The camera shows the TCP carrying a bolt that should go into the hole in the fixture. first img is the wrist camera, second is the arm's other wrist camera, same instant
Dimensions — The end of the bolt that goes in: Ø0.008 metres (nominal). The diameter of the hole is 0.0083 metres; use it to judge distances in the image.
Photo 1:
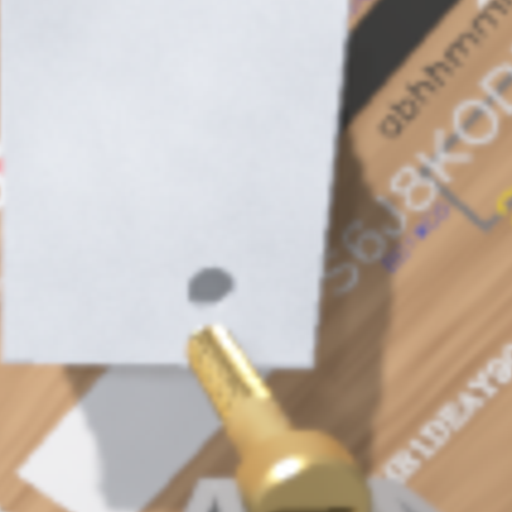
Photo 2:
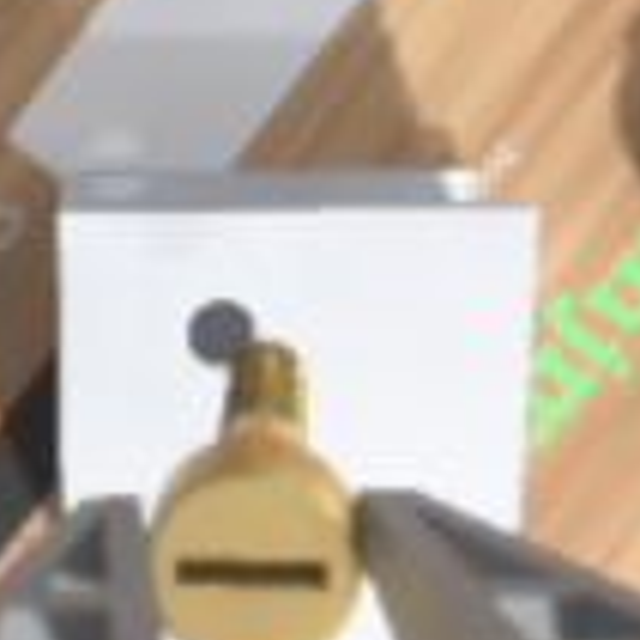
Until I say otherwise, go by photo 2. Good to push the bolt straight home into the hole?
Not yet. Swing the bolt's tail end 7.4° to the right, pivoting on its tip. Move the bolt 2.4 mm to the left and 1.1 mm toward the bottom of the picture. Then push it straight in.
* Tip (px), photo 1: (209, 347)
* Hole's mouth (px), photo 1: (211, 289)
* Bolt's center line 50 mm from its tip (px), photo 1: (298, 494)
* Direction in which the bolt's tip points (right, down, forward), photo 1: [-0.13, -0.44, 0.89]
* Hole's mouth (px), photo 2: (221, 334)
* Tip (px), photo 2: (266, 375)
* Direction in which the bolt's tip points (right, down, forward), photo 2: [0.13, -0.27, 0.95]
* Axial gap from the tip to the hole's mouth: 24.8 mm
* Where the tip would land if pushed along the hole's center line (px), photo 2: (242, 324)
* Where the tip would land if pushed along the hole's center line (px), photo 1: (197, 295)
